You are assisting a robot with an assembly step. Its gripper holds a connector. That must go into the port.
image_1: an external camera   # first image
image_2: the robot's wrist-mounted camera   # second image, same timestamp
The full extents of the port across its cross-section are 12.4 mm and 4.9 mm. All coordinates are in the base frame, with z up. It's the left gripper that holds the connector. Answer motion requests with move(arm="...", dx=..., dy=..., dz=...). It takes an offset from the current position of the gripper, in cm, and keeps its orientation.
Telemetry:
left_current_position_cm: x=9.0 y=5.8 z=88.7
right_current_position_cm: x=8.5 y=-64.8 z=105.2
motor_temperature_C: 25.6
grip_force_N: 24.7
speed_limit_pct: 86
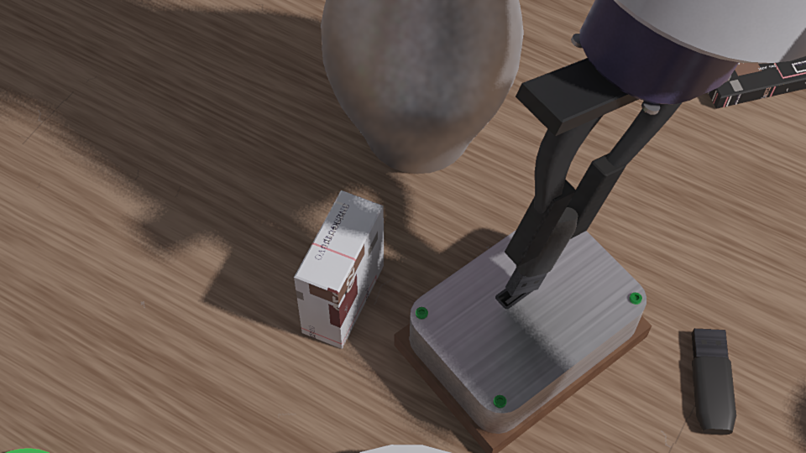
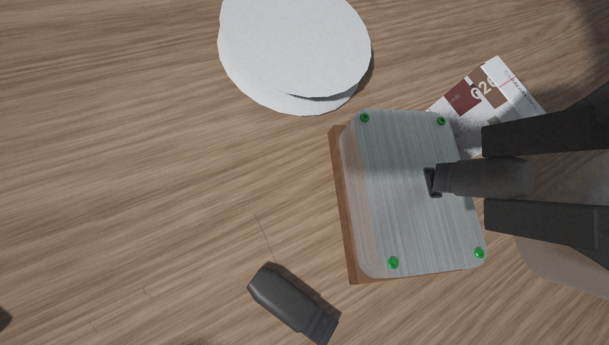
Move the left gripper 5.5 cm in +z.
move(arm="left", dx=0.0, dy=0.0, dz=5.5)
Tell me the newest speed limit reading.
86%
